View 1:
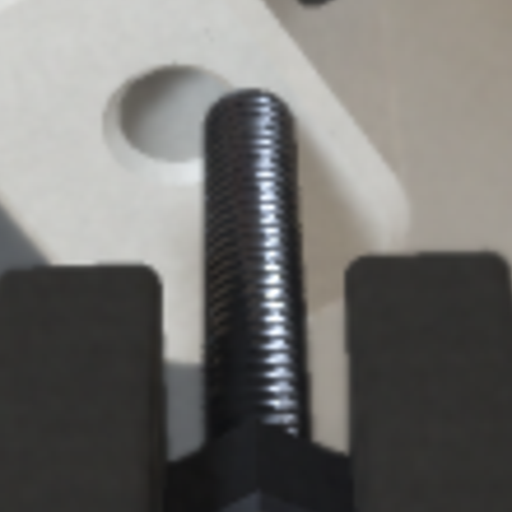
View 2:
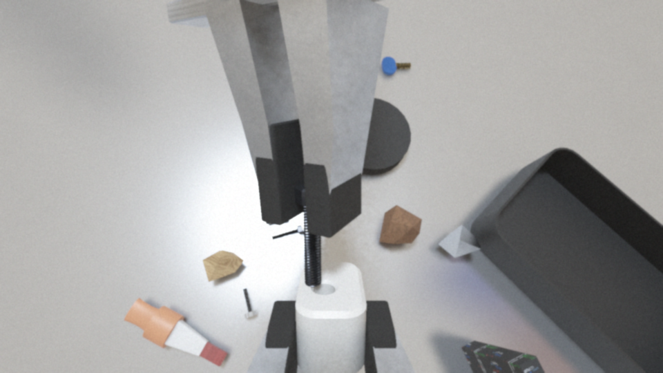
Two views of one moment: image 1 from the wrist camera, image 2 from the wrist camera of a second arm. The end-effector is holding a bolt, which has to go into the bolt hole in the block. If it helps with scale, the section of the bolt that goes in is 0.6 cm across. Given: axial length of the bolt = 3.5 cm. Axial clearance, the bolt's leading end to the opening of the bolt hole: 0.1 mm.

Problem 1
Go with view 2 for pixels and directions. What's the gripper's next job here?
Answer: Shift the bolt 3.8 mm right and 2.5 mm toward the camera. Then push it straight in.
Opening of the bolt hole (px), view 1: (176, 125)
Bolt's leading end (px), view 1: (249, 124)
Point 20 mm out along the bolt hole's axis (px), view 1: (171, 362)
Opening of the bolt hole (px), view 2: (324, 287)
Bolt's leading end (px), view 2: (313, 282)
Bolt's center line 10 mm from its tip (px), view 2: (312, 256)
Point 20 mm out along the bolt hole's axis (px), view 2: (324, 231)
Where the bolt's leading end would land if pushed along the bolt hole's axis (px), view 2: (313, 283)
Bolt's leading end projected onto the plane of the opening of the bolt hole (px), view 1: (249, 122)
